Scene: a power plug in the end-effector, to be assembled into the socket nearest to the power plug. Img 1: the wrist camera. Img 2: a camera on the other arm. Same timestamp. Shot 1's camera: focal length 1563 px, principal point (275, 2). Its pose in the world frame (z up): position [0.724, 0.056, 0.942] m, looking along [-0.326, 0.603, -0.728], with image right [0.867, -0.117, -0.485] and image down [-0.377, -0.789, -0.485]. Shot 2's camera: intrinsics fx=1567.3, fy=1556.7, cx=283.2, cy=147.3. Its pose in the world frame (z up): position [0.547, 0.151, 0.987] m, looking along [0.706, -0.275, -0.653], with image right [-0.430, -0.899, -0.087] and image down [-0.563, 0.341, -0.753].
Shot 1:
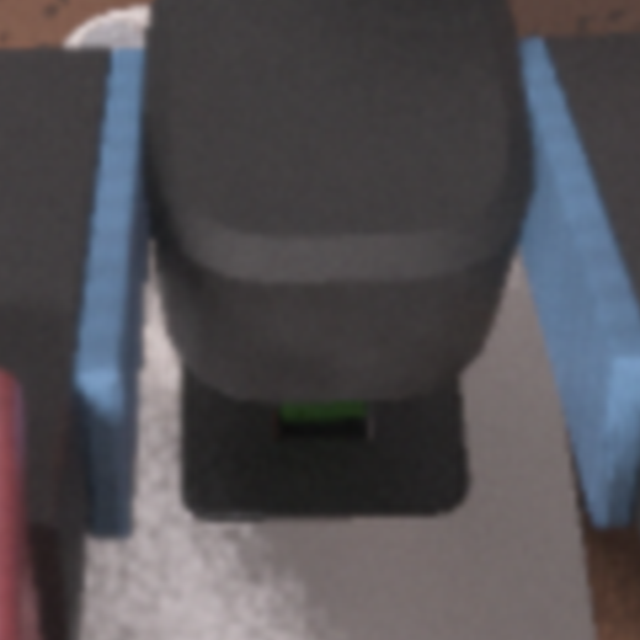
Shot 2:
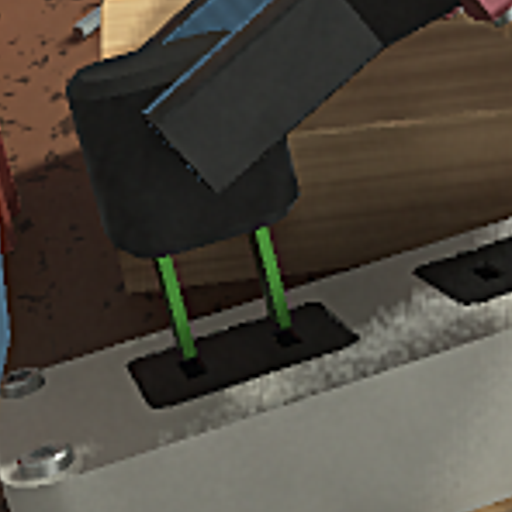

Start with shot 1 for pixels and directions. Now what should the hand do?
It's lined up and straight, so slide it straight in.
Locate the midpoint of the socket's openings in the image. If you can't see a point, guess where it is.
(317, 344)
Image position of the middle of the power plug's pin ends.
(318, 331)
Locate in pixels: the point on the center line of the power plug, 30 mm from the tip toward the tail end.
(331, 145)
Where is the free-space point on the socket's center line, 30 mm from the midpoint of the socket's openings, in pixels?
(331, 161)
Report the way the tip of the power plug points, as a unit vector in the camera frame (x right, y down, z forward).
[0.00, 0.56, 0.83]
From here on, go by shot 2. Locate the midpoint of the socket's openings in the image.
(239, 352)
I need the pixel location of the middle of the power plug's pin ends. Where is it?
(234, 337)
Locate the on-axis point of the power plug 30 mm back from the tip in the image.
(175, 116)
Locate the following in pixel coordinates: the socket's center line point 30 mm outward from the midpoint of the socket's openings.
(179, 131)
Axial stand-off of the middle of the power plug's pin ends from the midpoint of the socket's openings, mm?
2 mm
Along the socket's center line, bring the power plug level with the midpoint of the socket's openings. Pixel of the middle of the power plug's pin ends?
(238, 352)
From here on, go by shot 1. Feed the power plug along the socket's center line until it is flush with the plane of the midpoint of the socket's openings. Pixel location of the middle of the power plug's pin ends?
(317, 341)
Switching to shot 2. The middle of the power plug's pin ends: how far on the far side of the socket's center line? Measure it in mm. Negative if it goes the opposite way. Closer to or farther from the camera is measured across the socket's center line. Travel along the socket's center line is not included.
0
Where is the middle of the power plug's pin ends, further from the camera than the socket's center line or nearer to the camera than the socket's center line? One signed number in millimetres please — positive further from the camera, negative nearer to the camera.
0
